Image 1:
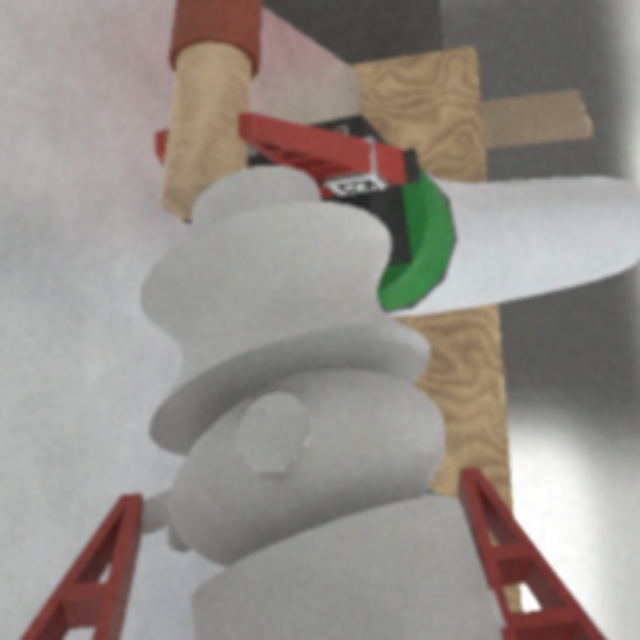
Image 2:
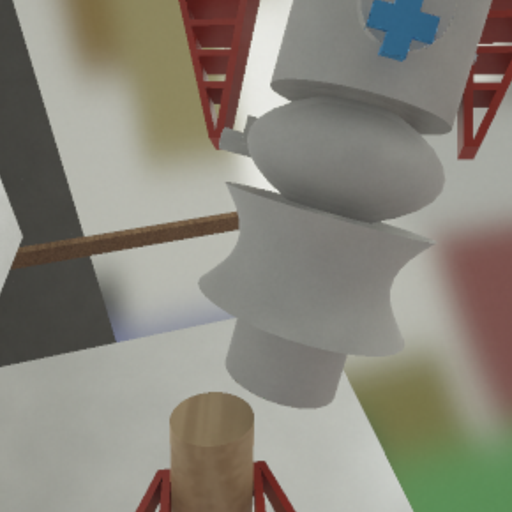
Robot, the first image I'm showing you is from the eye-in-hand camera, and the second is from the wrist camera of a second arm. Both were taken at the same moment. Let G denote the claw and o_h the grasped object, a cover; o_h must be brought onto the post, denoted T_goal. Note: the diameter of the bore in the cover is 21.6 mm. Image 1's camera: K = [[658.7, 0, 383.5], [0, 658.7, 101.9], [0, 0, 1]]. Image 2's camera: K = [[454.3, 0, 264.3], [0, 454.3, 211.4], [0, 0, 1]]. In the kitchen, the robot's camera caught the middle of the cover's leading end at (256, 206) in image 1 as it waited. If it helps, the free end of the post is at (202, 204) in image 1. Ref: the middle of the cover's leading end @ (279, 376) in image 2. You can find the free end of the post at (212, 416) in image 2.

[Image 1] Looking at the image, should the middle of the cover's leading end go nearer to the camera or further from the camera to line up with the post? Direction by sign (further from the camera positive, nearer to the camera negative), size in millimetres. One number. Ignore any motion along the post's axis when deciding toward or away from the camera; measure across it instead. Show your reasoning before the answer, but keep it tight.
Image 1: leading end at (256, 206), post at (202, 204)
Image 2: leading end at (279, 376), post at (212, 416)
Let g be the gap along the axis, d the offset away from image 1's camera, and s the offset to the right in image 1
s ≈ 12.3 mm
In image 1 it looks -0.1 mm out along the axis: 0.9 g + 0.43 d - 0.02 s = -0.1
In image 2 it looks 8.4 mm out along the axis: 0.81 g - 0.52 d - 0.27 s = 8.4
Solving: g = 6.3 mm, d = -12.8 mm
Answer: 12.8
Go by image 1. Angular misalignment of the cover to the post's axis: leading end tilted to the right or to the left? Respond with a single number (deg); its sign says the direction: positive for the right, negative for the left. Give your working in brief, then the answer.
Leading end at (256, 206)
50 mm back along its center line: (305, 432)
If it were straight, that would be at (247, 454)
The difference has a component of 53.7 px to the right
At about 5.6 px/mm, that's 53.7 / 5.6 = 9.6 mm
Its tail end leans asin(9.6 / 50) = 11° that way, so its leading end points to the left
Answer: -11
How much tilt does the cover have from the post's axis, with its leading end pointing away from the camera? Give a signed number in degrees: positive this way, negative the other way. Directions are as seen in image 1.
11
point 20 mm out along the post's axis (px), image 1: (195, 285)
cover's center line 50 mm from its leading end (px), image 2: (335, 184)
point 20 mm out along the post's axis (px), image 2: (212, 339)
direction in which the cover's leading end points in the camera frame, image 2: [-0.27, 0.96, 0.09]
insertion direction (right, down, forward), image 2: [-0.02, 0.98, 0.20]
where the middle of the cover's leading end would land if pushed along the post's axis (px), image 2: (278, 398)
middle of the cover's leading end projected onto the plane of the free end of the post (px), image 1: (257, 181)
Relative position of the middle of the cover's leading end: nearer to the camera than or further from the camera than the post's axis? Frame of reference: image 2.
further
